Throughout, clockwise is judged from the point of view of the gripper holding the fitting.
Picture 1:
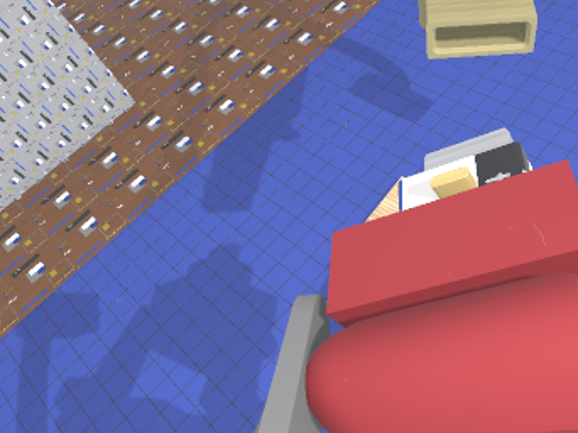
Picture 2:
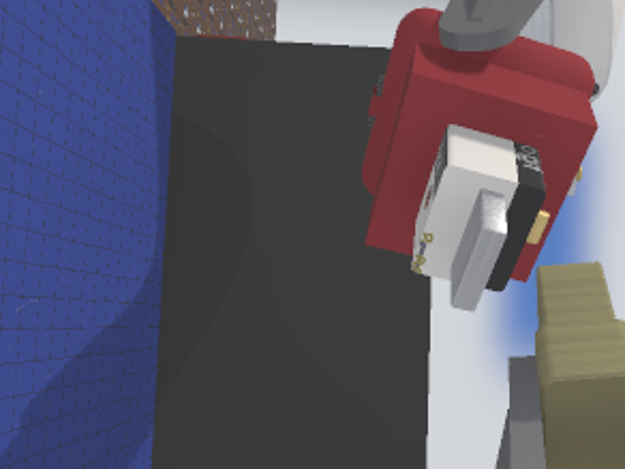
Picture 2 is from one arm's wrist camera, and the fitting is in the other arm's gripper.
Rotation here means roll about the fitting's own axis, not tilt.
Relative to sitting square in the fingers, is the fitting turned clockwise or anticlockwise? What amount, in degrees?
22° anticlockwise

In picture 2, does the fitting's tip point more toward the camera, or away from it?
Toward

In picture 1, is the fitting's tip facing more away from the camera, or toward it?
Away
